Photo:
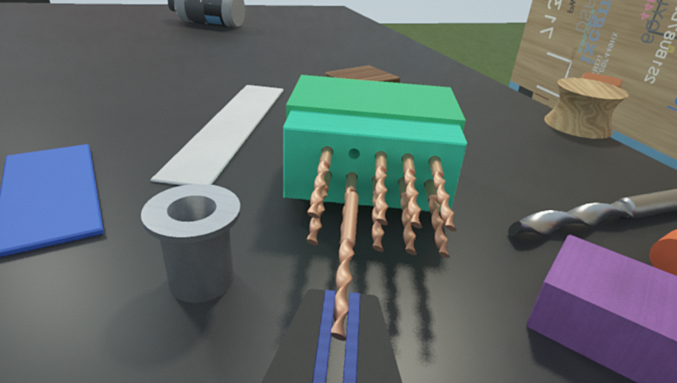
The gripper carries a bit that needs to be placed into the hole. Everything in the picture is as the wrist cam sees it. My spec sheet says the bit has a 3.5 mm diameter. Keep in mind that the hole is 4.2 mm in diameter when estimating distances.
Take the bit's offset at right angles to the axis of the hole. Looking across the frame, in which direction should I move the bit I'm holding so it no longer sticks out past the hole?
To the left.
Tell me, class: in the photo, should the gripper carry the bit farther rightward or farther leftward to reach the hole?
It should carry it farther leftward.
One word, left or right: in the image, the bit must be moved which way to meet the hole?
left
